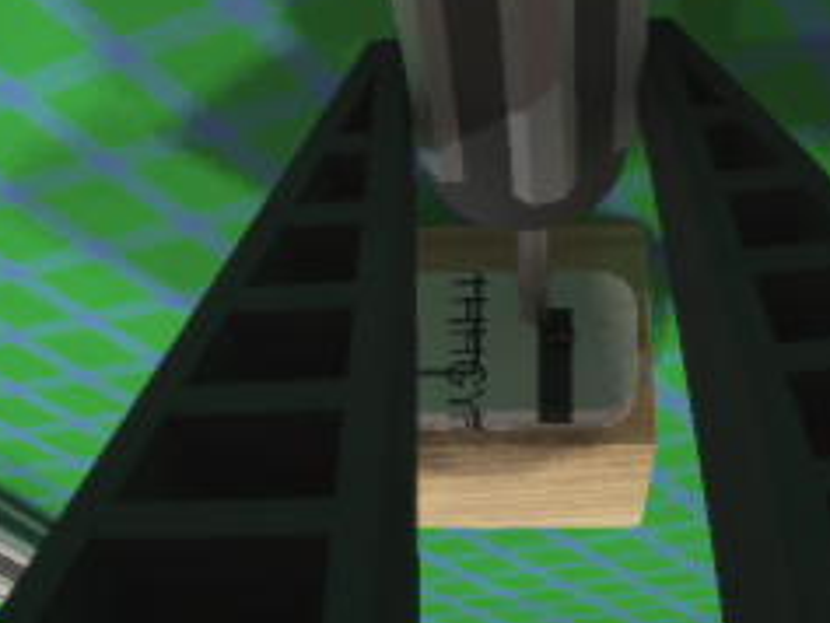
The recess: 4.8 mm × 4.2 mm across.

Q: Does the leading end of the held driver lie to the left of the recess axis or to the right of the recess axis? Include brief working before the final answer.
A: Tip at (534, 314), recess at (560, 336)
Gap along the axis ≈ 1.4 mm
Pushed straight in, it lands at (534, 318)
Its miss has a component of 25.3 px to the left
Scale that way ≈ 7.88 px/mm
Offset = 25.3 / 7.88 = 3.2 mm
Answer: Left
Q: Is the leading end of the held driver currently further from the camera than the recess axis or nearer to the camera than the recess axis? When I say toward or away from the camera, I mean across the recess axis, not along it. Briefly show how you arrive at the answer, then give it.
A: Tip at (534, 314), recess at (560, 336)
Gap along the axis ≈ 1.4 mm
Pushed straight in, it lands at (534, 318)
Its miss has a component of 18.9 px further from the camera
Scale that way ≈ 7.09 px/mm
Offset = 18.9 / 7.09 = 2.7 mm
Answer: Further
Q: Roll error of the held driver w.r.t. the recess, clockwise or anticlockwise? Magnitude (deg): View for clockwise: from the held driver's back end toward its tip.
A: Hard to tell from this view: somewhere between 3° clockwise and 26° anticlockwise. I'd look again from closer, or from another side.
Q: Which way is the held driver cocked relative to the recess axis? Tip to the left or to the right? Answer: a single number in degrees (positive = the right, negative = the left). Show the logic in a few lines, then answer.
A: Tip at (534, 314)
50 mm back along its center line: (521, 83)
If it were straight, that would be at (523, 84)
The difference has a component of 2.0 px to the left
At about 10.43 px/mm, that's 2.0 / 10.43 = 0.2 mm
Its back end leans asin(0.2 / 50) = 0° that way
Answer: 0
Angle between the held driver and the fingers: 70°
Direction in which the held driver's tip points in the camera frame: [0.14, 0.62, 0.78]
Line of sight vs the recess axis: 25°
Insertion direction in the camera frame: [0.13, 0.61, 0.78]
